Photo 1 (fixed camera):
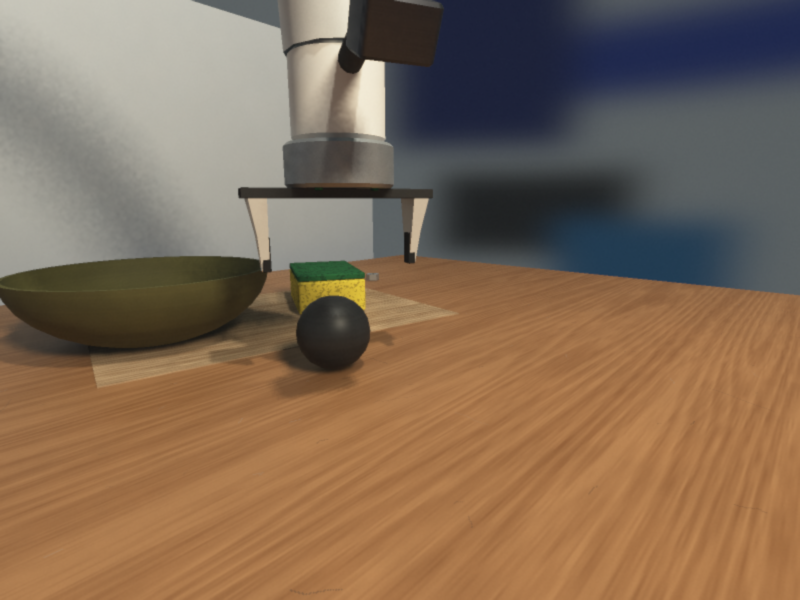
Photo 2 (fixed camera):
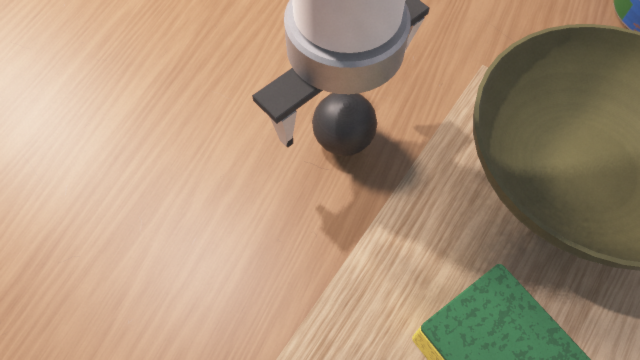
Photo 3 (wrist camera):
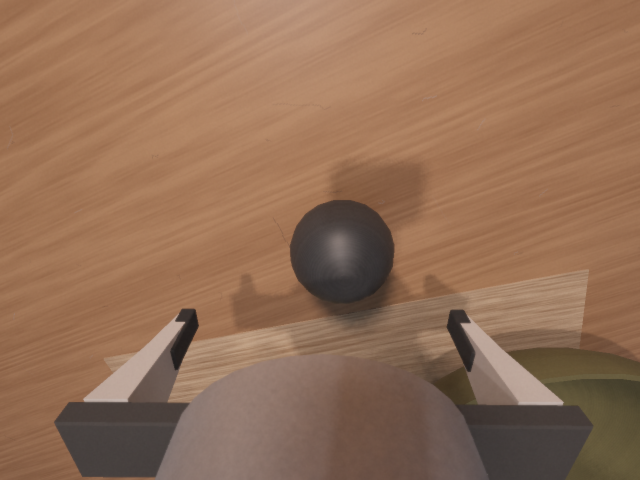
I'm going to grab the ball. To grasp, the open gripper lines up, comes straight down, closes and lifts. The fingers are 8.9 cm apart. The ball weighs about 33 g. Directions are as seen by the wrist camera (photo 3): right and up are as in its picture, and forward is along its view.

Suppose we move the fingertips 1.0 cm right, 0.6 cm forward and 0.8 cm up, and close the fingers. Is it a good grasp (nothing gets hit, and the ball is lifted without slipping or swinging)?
No

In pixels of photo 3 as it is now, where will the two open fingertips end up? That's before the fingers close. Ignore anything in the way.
(229, 291) and (468, 292)
